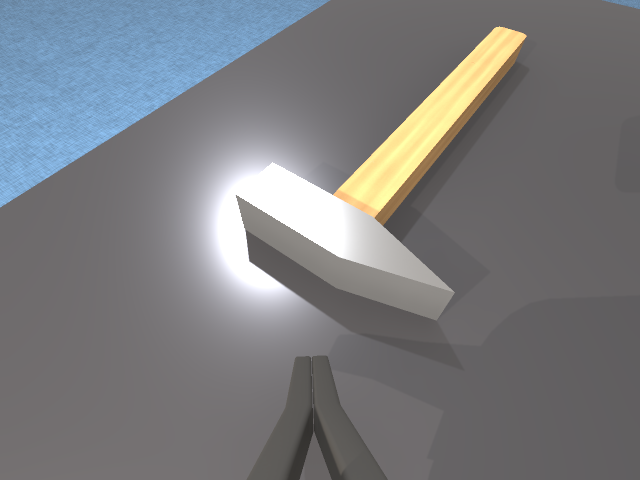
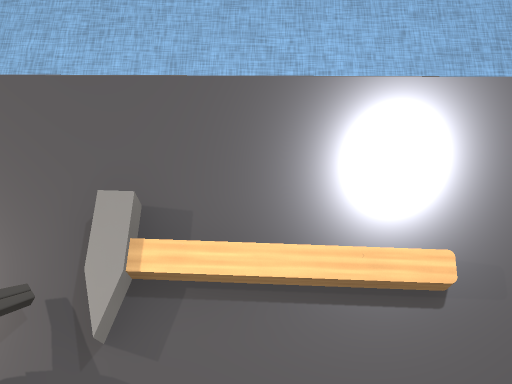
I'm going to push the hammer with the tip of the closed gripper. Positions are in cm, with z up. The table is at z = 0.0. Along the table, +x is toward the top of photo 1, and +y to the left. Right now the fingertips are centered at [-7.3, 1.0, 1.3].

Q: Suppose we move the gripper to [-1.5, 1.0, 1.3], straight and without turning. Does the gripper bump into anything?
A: Yes

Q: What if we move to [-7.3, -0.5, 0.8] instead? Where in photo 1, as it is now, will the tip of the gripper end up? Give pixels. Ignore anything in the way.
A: [351, 373]

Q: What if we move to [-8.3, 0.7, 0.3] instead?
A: [318, 404]

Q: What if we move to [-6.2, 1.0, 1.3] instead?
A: [312, 338]

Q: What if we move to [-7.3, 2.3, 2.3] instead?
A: [271, 360]
